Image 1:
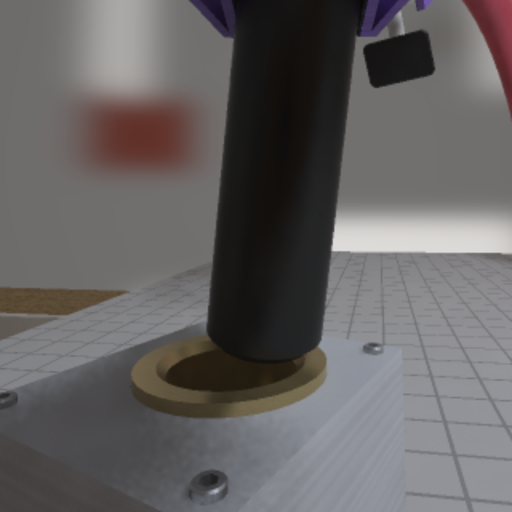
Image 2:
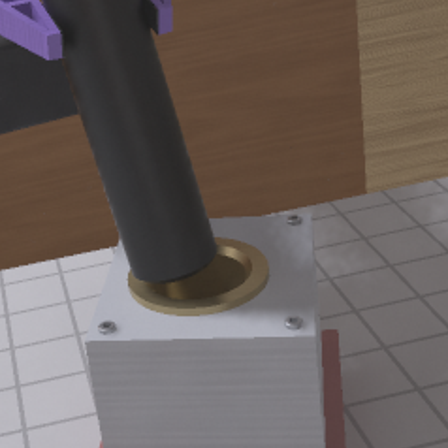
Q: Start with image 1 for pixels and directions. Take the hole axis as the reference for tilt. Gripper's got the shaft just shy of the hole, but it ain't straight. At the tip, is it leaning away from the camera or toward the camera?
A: Away

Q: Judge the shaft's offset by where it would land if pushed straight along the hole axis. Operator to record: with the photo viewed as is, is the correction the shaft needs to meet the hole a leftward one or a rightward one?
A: Leftward

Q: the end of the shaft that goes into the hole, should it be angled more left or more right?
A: right

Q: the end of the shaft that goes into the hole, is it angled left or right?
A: left

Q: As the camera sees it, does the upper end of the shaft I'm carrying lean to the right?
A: Yes
